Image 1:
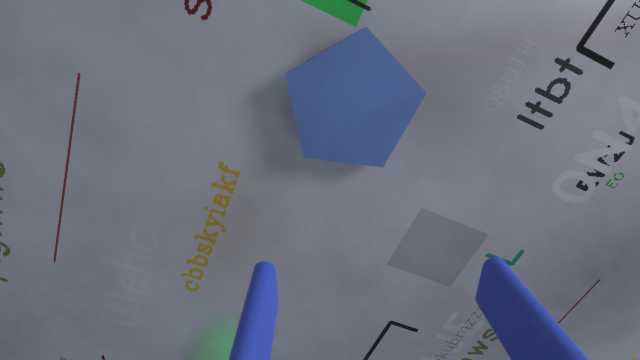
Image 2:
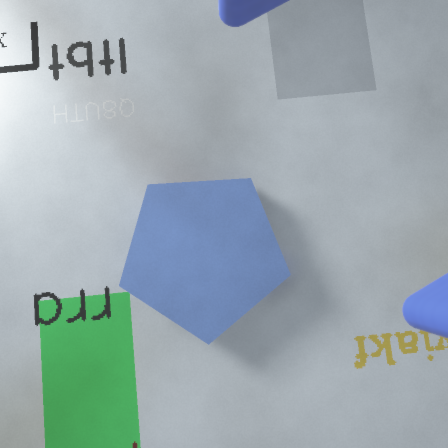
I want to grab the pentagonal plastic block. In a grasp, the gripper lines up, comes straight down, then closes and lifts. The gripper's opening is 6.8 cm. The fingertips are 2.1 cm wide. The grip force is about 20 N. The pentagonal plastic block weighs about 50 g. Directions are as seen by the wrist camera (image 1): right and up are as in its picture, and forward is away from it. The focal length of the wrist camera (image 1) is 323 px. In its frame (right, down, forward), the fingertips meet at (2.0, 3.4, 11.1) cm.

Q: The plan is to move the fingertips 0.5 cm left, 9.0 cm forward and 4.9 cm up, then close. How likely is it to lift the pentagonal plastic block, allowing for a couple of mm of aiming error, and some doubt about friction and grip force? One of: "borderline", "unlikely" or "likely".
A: likely
